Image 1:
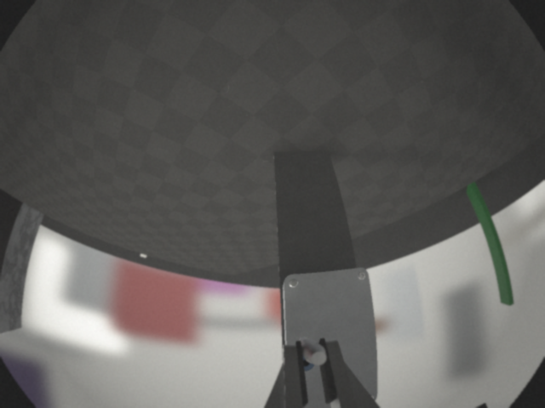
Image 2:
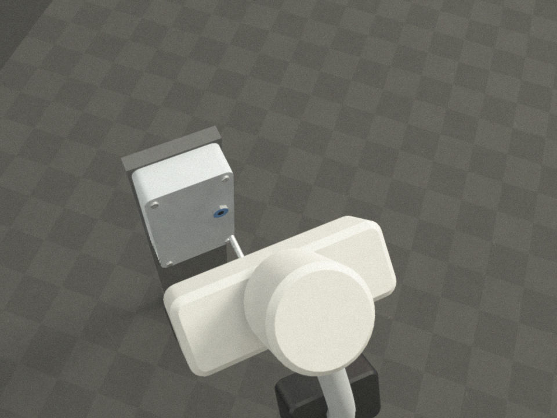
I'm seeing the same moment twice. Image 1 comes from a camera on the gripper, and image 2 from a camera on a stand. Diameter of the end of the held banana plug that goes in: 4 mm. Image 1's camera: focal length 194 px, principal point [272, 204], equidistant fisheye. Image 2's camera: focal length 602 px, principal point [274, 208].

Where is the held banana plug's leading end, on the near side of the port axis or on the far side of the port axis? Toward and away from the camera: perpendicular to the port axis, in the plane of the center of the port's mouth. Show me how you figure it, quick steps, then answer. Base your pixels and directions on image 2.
Image 2: tip at [230, 236], port at [220, 212]
Image 1: tip at [303, 340], port at [305, 363]
Let g be the gap along the axis, d the offset away from image 2's camera, and s the offset to the right in image 2
s ≈ -0.7 mm
In image 2 it looks 16.1 mm out along the axis: 0.9 g + 0.44 d = 16.1
In image 1 it looks -11.5 mm out along the axis: 0.3 g - 0.93 d - 0.23 s = -11.5
Solving: g = 10.2 mm, d = 15.8 mm
So: Far side
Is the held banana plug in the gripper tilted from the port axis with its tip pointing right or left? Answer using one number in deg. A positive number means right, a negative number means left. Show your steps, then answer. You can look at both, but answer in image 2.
Tip at [230, 236]
10 mm back along its center line: [237, 249]
If it were straight, that would be at [237, 249]
The difference has a component of 0.1 px right
At about 1.59 px/mm, that's 0.1 / 1.59 = 0.1 mm
Its tail end leans asin(0.1 / 10) = 1° that way, so its tip points left
So: -1
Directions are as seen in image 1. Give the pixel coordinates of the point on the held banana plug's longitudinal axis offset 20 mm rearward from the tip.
[308, 347]
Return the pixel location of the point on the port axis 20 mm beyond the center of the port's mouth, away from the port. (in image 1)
[311, 373]
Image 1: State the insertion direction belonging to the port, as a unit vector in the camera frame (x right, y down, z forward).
[0.02, 0.53, 0.85]
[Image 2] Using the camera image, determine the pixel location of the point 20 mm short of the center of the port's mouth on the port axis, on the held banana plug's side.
[233, 239]
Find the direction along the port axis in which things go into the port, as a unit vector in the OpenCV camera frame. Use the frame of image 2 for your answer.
[-0.43, -0.81, 0.41]
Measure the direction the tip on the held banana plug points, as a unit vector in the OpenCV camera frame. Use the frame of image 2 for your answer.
[-0.43, -0.80, 0.42]
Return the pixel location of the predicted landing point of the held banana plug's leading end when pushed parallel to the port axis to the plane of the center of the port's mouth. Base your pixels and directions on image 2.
[224, 223]
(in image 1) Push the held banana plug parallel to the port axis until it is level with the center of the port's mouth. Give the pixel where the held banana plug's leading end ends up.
[300, 337]
